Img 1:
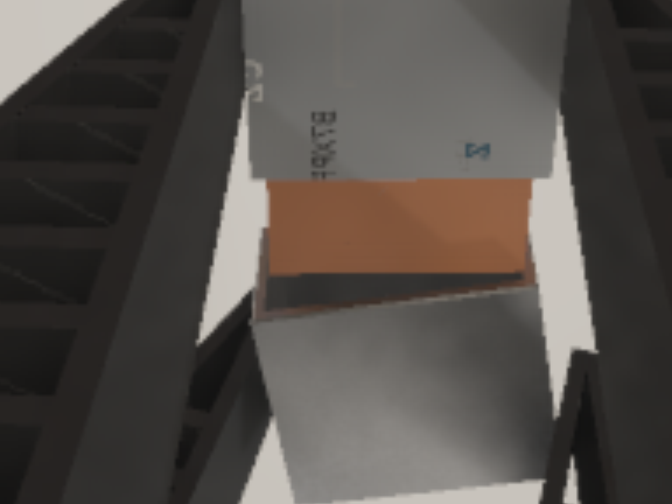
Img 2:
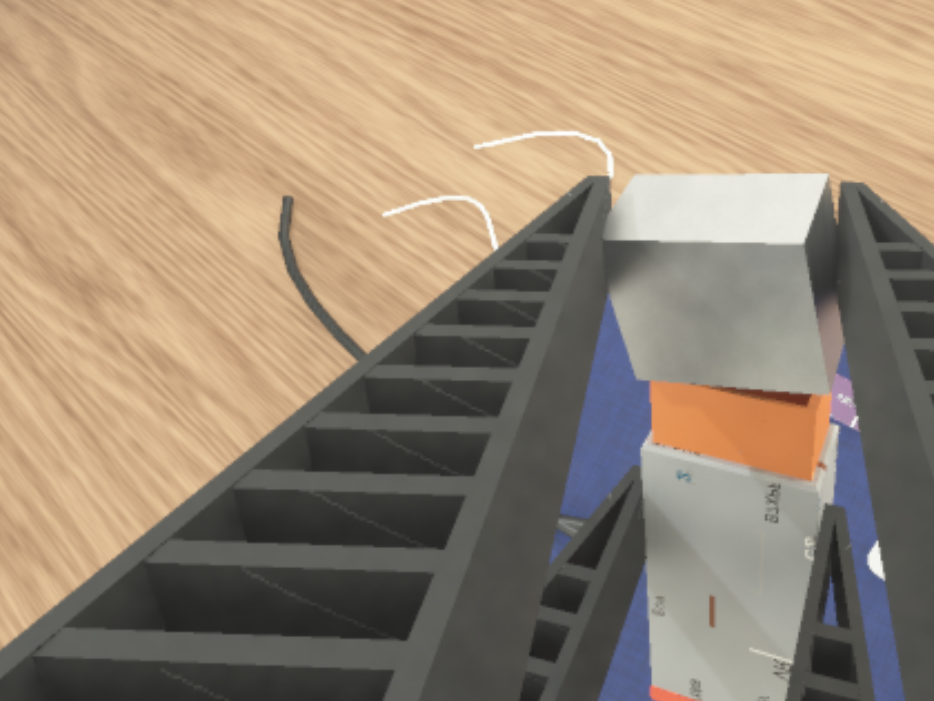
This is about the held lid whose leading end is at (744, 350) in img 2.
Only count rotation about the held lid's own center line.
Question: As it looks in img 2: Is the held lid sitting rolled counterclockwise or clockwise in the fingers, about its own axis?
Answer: Clockwise
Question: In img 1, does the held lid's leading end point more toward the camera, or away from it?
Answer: Toward
